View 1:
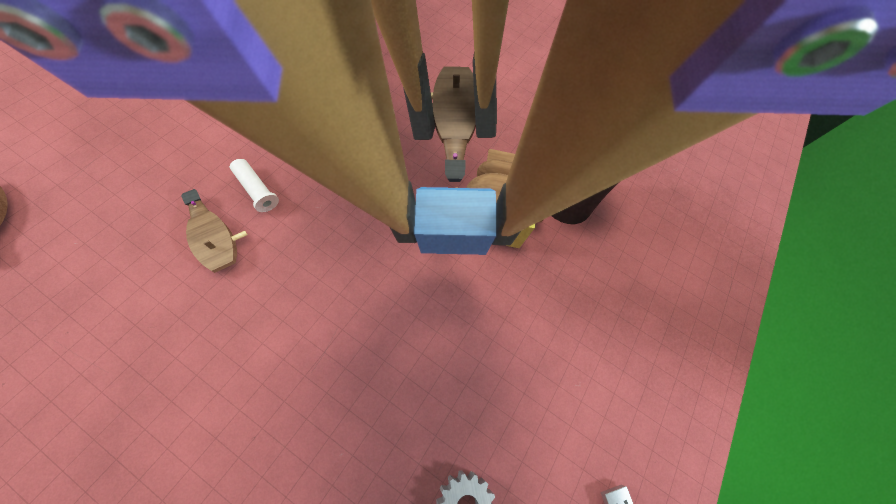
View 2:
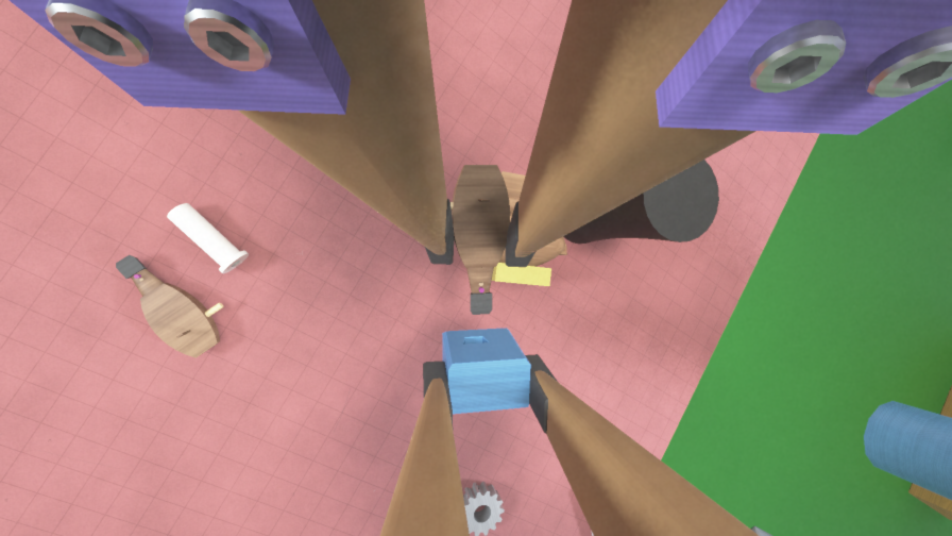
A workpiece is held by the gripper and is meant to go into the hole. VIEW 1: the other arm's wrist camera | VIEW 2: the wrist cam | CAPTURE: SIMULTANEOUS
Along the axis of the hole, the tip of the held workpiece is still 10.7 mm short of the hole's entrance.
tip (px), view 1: (454, 180)
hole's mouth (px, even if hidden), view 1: (449, 205)
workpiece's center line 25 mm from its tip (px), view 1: (455, 125)
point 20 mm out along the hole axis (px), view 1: (450, 159)
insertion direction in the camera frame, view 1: [-0.02, 0.98, -0.22]
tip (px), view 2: (480, 312)
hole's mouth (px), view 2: (474, 339)
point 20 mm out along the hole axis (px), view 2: (475, 288)
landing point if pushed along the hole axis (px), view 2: (480, 339)
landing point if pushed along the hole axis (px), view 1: (454, 205)
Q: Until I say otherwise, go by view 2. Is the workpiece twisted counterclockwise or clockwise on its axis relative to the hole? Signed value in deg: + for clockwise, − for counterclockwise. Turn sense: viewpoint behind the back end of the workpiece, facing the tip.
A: 0
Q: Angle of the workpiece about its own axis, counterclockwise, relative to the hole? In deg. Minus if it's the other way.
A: 0
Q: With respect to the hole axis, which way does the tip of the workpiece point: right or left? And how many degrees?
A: 0°
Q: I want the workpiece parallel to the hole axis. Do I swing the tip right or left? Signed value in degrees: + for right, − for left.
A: 0
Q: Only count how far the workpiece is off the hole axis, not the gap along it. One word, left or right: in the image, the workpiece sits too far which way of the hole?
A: right
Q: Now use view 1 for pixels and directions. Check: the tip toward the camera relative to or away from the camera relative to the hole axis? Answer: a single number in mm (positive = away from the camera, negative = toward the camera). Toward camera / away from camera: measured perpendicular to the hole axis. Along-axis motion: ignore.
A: 0
